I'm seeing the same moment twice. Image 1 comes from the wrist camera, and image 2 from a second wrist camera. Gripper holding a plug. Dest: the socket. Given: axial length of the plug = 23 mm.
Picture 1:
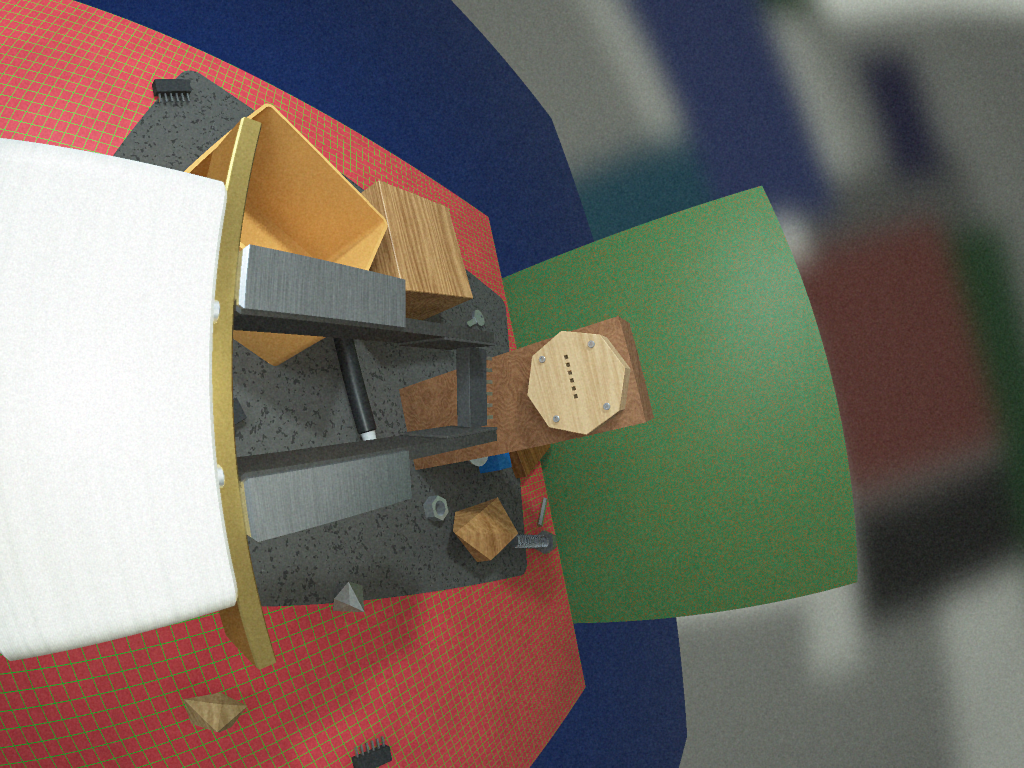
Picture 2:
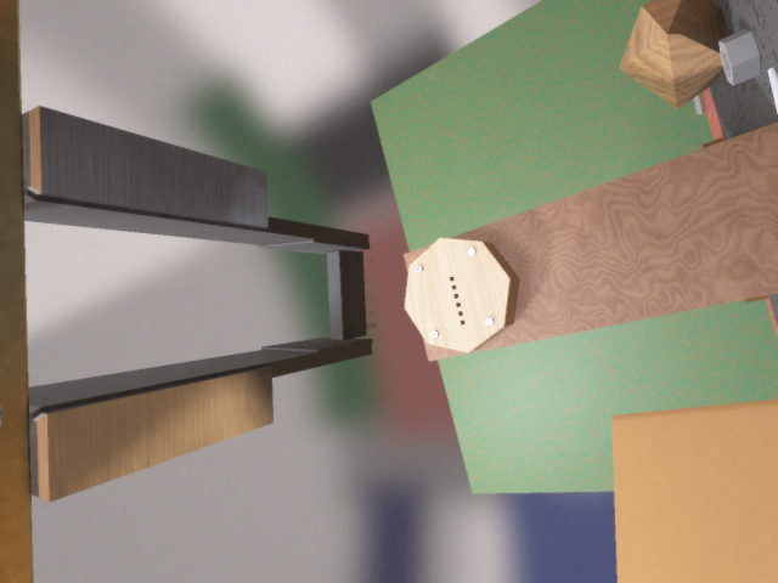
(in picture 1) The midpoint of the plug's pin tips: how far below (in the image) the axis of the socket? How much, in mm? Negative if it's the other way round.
+6.4
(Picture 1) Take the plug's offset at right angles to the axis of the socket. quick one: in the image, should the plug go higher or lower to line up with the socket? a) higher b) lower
a
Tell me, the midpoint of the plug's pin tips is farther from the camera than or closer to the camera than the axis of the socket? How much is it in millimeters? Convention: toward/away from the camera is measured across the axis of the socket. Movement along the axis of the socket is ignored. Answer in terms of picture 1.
4.4 mm farther
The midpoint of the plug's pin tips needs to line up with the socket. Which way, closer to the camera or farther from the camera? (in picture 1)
closer
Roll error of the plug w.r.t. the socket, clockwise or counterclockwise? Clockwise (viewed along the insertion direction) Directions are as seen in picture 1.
clockwise
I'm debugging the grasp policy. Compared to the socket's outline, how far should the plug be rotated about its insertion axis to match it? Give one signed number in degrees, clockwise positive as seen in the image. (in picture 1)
-13°
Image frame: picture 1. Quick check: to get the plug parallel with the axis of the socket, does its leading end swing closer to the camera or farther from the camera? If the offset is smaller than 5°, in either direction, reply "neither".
neither
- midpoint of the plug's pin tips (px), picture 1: [490, 387]
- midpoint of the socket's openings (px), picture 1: [570, 376]
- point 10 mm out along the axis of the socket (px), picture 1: [564, 376]
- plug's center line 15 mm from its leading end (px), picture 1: [473, 387]
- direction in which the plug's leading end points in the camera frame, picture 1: [0.44, 0.02, 0.90]
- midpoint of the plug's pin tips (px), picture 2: [373, 292]
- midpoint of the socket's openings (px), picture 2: [457, 300]
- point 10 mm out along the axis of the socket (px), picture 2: [449, 301]
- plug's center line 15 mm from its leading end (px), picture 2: [348, 294]
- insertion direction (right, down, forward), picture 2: [0.54, -0.02, 0.84]
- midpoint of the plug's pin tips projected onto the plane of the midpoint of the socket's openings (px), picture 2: [464, 289]
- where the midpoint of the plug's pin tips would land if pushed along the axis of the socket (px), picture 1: [563, 386]
